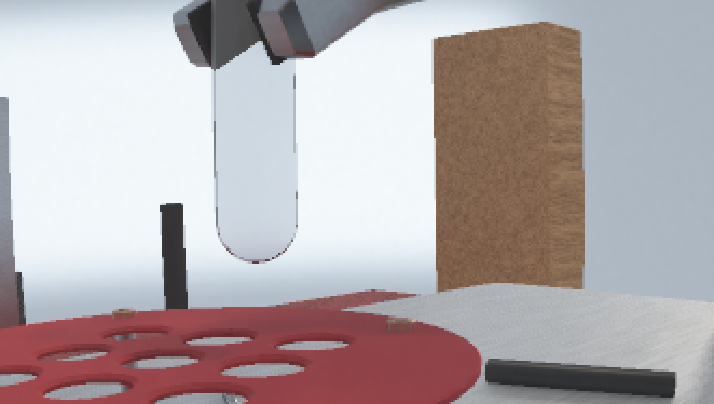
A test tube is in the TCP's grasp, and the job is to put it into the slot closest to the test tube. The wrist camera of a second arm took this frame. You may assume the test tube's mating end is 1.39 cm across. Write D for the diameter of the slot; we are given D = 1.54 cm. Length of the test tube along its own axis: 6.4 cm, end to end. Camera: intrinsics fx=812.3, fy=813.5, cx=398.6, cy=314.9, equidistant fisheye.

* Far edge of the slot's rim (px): (262, 355)
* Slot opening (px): (262, 365)
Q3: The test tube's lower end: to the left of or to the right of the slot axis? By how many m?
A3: 0.0001 m right
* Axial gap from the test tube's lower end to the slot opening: 0.0176 m
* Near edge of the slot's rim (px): (263, 375)
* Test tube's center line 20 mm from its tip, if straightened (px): (254, 143)
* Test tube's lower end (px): (258, 262)
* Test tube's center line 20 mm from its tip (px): (254, 143)
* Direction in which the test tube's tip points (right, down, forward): [0.02, 0.99, 0.16]
